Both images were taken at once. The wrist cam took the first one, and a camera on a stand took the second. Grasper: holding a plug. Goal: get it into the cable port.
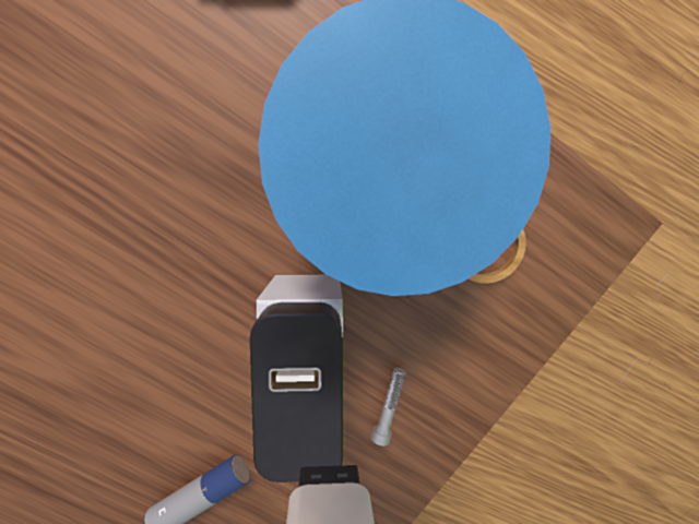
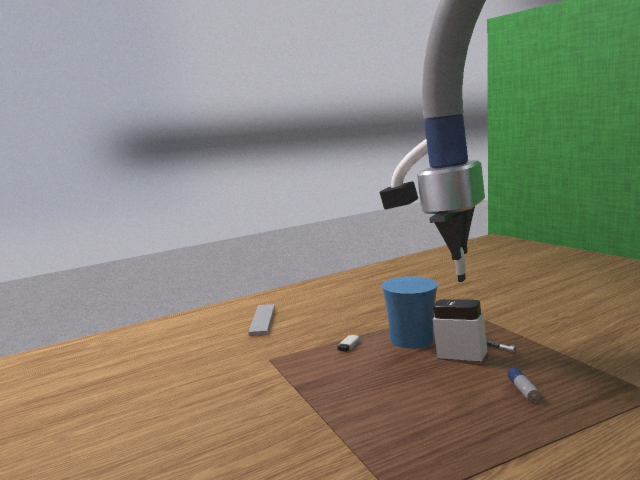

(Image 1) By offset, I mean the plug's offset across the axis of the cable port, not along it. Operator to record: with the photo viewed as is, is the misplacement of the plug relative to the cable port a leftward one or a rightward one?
Rightward
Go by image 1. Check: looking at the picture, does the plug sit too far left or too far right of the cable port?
Too far right
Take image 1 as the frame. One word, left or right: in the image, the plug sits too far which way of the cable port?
right
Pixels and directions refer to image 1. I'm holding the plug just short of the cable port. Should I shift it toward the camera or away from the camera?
I should shift it toward the camera.
